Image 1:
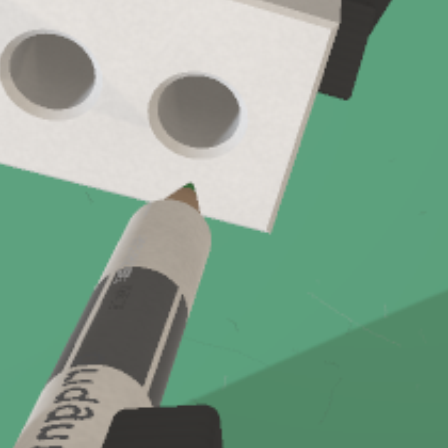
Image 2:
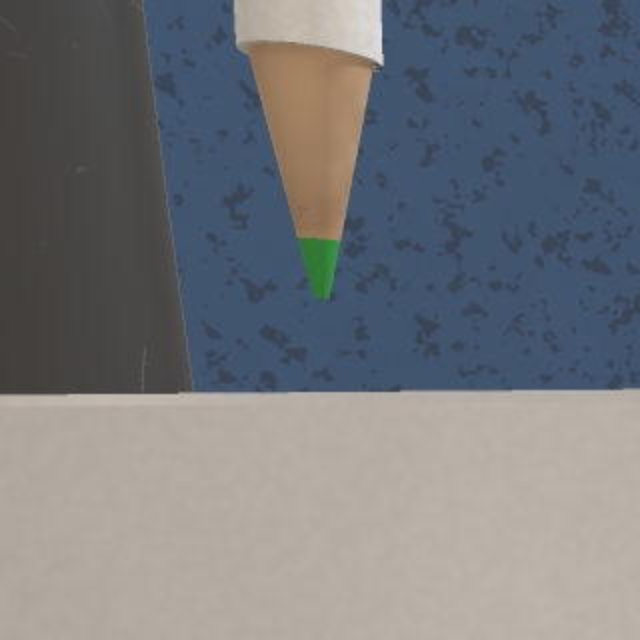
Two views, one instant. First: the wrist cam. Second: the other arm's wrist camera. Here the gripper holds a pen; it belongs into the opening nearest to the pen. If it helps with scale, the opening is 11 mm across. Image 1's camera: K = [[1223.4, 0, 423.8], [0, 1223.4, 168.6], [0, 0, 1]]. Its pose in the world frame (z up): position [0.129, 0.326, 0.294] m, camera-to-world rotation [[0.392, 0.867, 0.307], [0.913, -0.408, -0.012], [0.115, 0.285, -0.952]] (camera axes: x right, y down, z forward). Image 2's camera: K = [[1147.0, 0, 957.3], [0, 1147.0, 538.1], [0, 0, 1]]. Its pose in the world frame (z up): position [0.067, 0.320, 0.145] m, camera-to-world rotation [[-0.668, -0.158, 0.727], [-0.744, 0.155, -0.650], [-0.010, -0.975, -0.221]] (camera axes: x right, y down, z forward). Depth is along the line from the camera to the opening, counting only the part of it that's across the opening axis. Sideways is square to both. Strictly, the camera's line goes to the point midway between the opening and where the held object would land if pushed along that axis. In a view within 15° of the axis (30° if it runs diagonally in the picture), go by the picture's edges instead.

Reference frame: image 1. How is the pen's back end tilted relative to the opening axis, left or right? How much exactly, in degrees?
3 degrees left
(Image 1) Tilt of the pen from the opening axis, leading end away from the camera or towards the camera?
away
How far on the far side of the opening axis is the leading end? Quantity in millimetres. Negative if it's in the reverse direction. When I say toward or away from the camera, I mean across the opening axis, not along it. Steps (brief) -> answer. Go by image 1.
Image 1: leading end at (190, 186), opening at (198, 116)
Image 2: leading end at (321, 298), opening at (310, 431)
Let g be the gap along the axis, d the offset away from image 1's camera, and s the offset to the right in image 1
s ≈ 1.3 mm
In image 1 it looks 8.8 mm out along the axis: 0.49 g + 0.87 d - 0.01 s = 8.8
In image 2 it looks 10.2 mm out along the axis: 0.99 g - 0.1 d - 0.05 s = 10.2
Solving: g = 10.8 mm, d = 4.1 mm
So: +4.1
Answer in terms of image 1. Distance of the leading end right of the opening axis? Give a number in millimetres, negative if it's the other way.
+1.3
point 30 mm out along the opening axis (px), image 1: (163, 243)
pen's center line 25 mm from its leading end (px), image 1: (157, 265)
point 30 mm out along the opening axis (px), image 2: (313, 27)
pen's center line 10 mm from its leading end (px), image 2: (316, 163)
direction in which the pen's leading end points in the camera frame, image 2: [-0.05, 0.99, 0.16]
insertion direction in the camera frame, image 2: [0.01, 1.00, -0.03]
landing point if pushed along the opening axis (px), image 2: (320, 438)
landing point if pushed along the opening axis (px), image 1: (201, 144)
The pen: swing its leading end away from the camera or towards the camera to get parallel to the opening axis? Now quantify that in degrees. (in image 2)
11 degrees towards
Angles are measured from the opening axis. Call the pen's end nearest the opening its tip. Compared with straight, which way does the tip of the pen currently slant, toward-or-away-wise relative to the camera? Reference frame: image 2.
Away from the camera
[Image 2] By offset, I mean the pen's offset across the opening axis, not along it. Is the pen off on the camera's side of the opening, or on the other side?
the other side
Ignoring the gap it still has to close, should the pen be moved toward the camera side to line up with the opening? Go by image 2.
Yes
